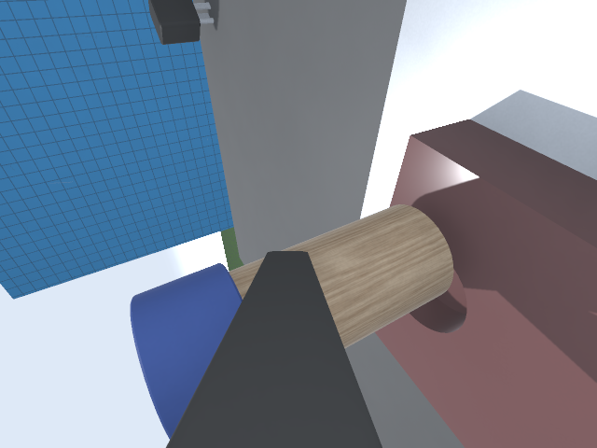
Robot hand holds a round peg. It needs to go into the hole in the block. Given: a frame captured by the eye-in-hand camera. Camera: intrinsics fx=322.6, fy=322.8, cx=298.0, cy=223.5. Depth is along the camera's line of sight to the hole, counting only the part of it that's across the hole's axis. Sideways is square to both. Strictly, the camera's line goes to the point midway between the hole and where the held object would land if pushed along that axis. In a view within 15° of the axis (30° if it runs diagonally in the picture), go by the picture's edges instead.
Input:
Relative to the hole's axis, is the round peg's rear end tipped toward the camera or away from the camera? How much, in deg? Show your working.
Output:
If it were straight, the round peg would be seen about 52° from end-on
It's seen about 54° from end-on
Its rear end leans 54 - 52 = 2° away from the camera, so its leading end points toward the camera
So: 2 degrees away
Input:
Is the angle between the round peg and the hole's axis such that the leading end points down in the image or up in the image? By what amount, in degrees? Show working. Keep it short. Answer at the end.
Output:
Leading end at x=412, y=250
50 mm back along its center line: x=272, y=316
If it were straight, that would be at x=273, y=314
The difference has a component of 1.3 px down in the image
At about 3.81 px/mm, that's 1.3 / 3.81 = 0.3 mm
Its rear end leans asin(0.3 / 50) = 0° that way
So: 0 degrees
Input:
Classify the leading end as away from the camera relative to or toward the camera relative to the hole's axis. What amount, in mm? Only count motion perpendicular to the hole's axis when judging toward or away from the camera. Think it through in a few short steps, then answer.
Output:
Leading end at x=412, y=250, hole at x=421, y=284
Gap along the axis ≈ 8.4 mm
Pushed straight in, it lands at x=430, y=242
Its miss has a component of 29.5 px toward the camera
Scale that way ≈ 1.87 px/mm
Offset = 29.5 / 1.87 = 15.8 mm
So: 15.8 mm toward
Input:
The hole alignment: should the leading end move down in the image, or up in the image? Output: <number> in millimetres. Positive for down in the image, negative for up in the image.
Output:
+11.5
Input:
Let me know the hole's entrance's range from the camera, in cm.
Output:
12.9 cm
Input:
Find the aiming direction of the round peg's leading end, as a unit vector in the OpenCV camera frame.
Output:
[0.88, -0.33, 0.35]
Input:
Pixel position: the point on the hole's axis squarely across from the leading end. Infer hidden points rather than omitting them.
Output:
x=404, y=293
